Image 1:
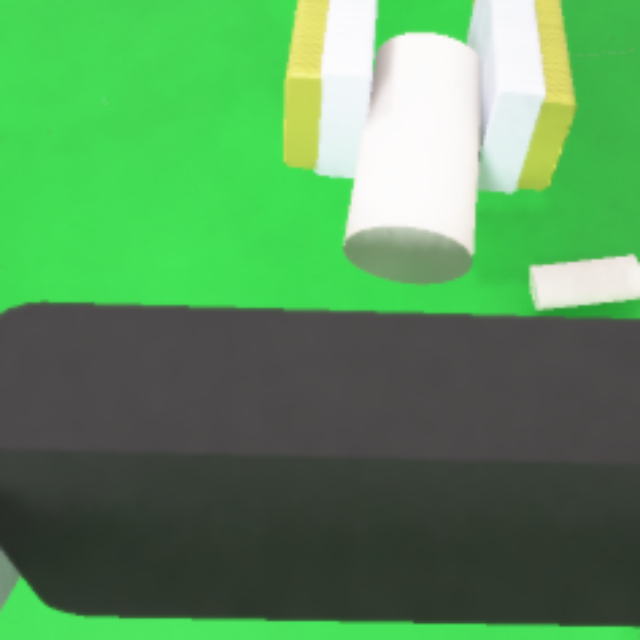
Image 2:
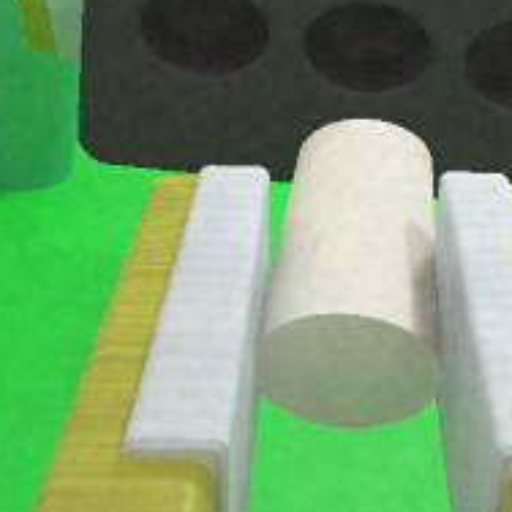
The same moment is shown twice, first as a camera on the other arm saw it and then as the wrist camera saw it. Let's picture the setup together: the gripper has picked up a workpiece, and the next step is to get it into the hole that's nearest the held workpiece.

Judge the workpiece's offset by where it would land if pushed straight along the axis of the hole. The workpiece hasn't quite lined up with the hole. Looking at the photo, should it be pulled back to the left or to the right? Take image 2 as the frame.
It should be pulled back to the right.

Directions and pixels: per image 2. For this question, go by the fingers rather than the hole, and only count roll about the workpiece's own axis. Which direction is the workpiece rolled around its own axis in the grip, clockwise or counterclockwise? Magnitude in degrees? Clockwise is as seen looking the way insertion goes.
0.0°

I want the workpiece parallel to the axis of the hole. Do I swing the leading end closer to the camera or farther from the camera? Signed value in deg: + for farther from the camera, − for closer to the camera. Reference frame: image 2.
-1.0

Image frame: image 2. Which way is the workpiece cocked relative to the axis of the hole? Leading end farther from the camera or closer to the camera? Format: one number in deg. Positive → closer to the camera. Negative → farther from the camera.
-1.0

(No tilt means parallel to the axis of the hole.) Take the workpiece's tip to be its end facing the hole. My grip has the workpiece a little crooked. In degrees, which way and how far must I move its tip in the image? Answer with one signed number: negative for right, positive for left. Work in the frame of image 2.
4.0°

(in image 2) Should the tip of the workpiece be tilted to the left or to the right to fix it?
The tip should be tilted to the left.

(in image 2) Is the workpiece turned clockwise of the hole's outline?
No.

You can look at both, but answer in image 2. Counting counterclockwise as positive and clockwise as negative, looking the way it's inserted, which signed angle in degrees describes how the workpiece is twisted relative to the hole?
5.0°

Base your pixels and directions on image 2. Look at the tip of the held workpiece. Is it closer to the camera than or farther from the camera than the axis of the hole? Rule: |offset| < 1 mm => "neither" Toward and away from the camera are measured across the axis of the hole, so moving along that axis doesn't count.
farther

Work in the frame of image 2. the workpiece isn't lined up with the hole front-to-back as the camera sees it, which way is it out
back, away from the camera

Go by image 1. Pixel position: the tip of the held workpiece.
(408, 255)

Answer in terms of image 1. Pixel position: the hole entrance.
(403, 402)

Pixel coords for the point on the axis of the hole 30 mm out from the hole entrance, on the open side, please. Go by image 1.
(407, 220)

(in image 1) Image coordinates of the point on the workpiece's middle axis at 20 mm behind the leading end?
(418, 161)

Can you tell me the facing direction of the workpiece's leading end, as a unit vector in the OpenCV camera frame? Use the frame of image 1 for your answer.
[-0.08, 0.74, -0.67]

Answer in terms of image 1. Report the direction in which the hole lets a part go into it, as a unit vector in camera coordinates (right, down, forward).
[0.00, 0.74, -0.67]

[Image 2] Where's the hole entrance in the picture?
(367, 50)

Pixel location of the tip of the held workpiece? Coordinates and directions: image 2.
(365, 162)

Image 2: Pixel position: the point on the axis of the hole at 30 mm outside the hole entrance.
(373, 129)

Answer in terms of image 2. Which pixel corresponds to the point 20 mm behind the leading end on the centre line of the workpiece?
(358, 237)

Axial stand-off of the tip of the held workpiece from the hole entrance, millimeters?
28.4 mm

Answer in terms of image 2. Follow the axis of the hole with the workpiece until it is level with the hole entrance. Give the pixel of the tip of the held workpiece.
(361, 83)

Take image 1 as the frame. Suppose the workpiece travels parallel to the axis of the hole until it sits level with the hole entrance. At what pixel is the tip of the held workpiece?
(404, 426)
